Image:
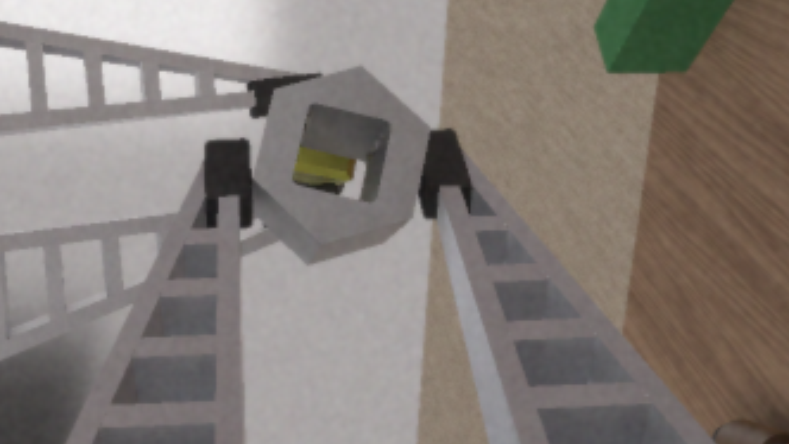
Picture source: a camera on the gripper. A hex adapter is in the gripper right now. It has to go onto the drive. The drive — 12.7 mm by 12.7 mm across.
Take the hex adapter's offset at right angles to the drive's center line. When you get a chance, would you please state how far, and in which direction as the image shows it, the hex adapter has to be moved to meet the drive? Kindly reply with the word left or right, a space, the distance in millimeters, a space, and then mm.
right 2 mm

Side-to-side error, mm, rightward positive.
-2 mm

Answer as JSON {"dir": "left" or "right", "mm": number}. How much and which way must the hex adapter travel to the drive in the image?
{"dir": "right", "mm": 2}

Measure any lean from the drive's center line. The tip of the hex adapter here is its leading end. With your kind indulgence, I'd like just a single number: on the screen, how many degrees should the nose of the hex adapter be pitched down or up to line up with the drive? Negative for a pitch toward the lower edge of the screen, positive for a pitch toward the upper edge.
+8°

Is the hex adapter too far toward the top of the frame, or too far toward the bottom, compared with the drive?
Too far toward the bottom

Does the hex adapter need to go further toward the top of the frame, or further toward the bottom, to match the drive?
Further toward the top

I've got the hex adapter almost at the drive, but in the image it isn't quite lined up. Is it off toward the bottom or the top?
bottom

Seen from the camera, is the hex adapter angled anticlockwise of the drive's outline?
No
